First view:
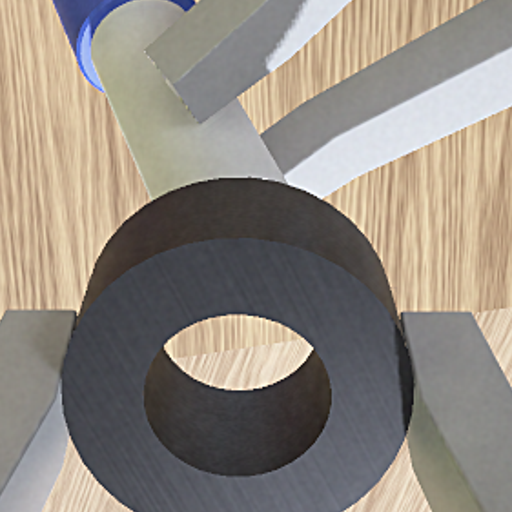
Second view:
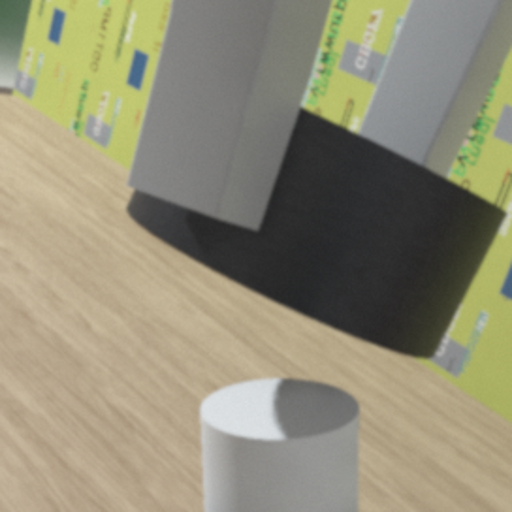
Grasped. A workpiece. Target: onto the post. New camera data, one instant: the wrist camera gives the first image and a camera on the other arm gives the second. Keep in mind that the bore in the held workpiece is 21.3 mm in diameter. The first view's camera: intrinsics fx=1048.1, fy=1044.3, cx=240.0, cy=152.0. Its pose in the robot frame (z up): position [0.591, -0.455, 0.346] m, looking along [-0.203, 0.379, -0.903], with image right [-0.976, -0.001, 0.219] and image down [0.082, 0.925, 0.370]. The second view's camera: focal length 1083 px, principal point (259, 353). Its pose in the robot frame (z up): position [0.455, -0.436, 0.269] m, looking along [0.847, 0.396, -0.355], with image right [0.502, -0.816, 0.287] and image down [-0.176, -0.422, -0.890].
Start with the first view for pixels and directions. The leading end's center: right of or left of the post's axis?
Left

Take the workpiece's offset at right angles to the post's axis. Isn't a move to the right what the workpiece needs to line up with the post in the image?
Yes

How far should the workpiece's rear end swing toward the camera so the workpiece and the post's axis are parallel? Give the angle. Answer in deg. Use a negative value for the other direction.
-26

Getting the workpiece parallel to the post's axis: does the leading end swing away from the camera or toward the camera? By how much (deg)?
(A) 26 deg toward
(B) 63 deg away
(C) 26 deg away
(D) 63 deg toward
A

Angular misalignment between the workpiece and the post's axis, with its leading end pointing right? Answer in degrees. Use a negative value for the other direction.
12

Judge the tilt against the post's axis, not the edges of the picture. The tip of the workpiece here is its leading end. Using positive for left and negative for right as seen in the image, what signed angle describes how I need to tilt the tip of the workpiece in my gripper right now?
12°

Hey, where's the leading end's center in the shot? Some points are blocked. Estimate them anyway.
(238, 319)

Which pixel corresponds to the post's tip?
(237, 230)

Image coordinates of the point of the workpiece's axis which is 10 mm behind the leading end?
(238, 359)

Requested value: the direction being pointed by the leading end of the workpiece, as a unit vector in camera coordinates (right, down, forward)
[0.01, -0.34, 0.94]

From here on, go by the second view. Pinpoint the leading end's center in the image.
(280, 281)

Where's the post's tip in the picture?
(279, 406)

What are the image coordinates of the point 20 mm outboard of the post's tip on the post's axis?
(276, 240)

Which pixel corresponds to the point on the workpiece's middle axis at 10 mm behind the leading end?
(317, 204)

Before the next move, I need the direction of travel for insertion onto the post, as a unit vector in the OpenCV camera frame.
[0.02, 0.94, 0.34]

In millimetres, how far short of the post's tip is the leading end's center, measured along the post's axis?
13.8 mm

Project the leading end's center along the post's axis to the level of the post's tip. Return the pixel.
(282, 391)

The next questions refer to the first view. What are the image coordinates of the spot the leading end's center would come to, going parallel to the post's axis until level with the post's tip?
(205, 248)
